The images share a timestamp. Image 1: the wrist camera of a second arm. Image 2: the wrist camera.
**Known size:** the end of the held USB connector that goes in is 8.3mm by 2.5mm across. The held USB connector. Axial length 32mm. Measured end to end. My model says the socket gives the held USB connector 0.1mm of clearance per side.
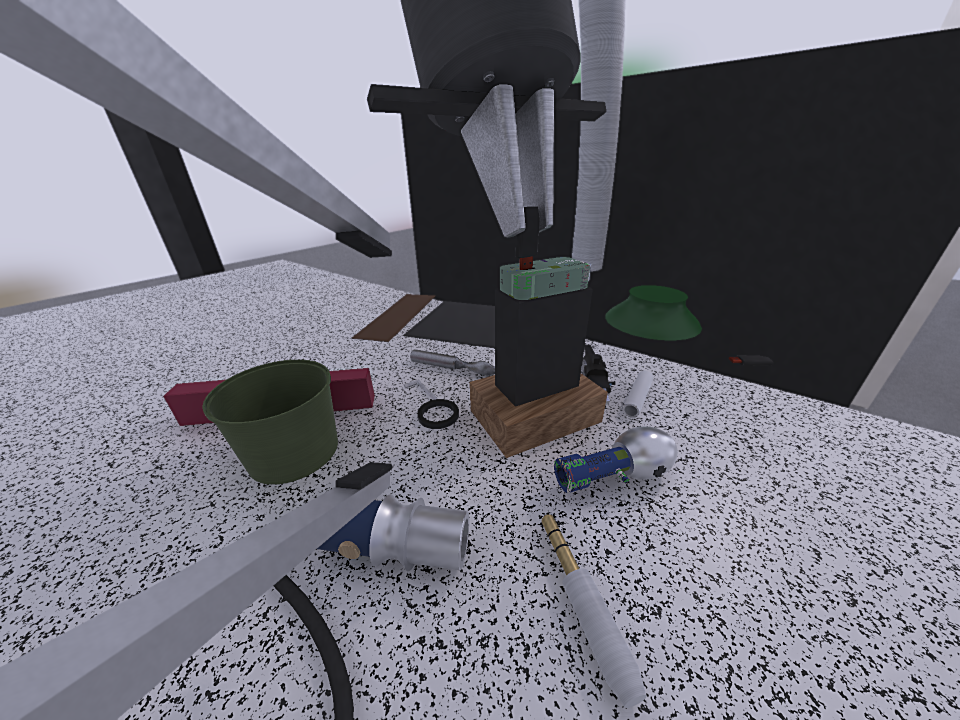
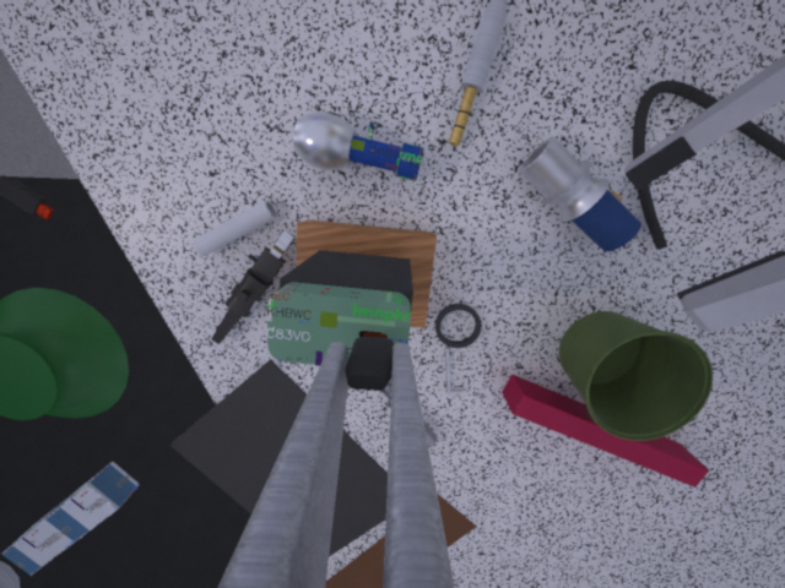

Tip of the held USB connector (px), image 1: [526, 268]
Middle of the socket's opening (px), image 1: [528, 268]
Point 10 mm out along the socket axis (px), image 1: [529, 250]
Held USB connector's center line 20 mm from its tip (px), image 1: [527, 230]
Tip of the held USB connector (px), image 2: [375, 336]
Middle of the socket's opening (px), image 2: [371, 335]
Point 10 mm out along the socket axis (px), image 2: [368, 347]
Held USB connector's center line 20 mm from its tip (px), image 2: [370, 362]
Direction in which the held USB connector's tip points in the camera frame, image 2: [0.03, -0.27, 0.96]
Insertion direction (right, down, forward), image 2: [0.03, -0.27, 0.96]
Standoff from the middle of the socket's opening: 0.01 cm
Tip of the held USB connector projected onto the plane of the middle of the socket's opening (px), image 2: [375, 335]
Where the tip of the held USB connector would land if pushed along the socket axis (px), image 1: [525, 269]

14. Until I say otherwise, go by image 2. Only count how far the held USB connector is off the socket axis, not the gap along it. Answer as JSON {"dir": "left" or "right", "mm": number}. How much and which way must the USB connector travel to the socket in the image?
{"dir": "left", "mm": 1.7}

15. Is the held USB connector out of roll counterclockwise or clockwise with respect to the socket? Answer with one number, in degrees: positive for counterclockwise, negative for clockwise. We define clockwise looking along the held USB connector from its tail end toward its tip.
2

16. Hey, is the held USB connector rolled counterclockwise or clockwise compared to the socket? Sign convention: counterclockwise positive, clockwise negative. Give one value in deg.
2

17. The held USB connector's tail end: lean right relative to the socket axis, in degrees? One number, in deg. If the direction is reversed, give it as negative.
0

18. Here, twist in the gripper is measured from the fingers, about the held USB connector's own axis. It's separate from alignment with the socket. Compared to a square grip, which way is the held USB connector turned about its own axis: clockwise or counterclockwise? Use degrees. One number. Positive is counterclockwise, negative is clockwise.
-3

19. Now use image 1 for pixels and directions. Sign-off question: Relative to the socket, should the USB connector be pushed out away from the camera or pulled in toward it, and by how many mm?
Out away from the camera, 0.8 mm

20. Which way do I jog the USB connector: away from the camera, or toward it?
away
